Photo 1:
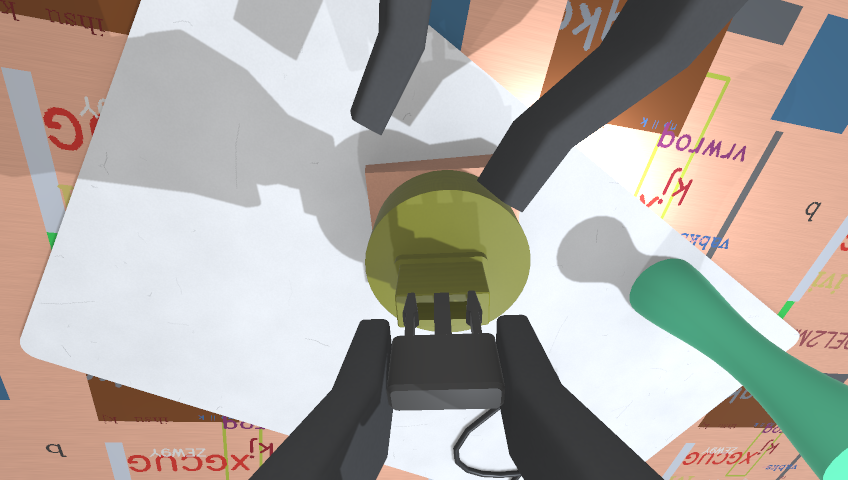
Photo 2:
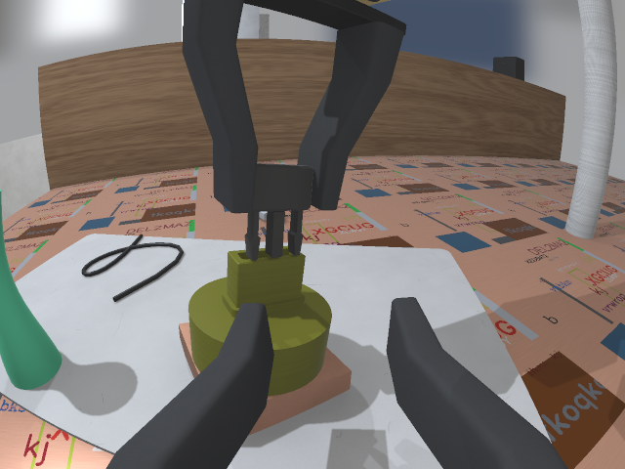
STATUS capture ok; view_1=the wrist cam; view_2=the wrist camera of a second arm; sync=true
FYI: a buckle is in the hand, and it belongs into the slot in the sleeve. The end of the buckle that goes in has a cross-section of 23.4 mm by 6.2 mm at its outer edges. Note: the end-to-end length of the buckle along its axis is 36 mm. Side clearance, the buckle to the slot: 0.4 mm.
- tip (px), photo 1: (441, 299)
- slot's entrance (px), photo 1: (442, 310)
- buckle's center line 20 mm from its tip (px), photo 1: (443, 347)
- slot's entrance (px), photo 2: (267, 253)
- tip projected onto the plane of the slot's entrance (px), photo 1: (441, 296)
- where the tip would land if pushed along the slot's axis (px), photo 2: (273, 258)
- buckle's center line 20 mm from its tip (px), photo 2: (276, 205)
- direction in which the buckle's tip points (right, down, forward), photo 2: [-0.08, 0.97, 0.24]
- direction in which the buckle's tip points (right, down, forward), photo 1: [0.01, -0.51, 0.86]
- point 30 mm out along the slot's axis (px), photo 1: (445, 384)
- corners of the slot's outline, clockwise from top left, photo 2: (236, 253), (288, 248), (296, 254), (242, 259)

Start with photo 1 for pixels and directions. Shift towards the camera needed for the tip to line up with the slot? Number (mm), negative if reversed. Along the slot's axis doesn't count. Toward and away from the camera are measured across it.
-5.5

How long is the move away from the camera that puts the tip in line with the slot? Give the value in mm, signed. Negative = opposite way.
5.5
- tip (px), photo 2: (273, 255)

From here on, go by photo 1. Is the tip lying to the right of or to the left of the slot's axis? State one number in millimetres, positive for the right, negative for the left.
-0.2
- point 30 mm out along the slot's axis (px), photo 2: (273, 181)
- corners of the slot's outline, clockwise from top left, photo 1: (404, 303), (480, 300), (480, 318), (406, 320)

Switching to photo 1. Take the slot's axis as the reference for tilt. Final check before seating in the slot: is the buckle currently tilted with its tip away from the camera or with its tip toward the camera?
It is tilted with its tip 4° toward the camera.

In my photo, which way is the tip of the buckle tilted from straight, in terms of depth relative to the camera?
Toward the camera

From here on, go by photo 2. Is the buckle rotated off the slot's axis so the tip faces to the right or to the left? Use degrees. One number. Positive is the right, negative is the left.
2
